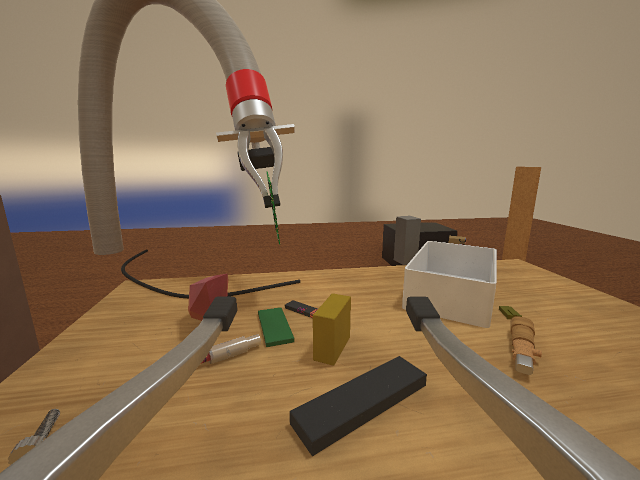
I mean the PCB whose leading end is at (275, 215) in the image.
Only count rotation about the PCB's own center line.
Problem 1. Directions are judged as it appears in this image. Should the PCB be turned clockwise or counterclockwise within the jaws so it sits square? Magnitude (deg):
0°
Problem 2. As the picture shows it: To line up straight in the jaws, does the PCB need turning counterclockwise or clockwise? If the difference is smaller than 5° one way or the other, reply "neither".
neither
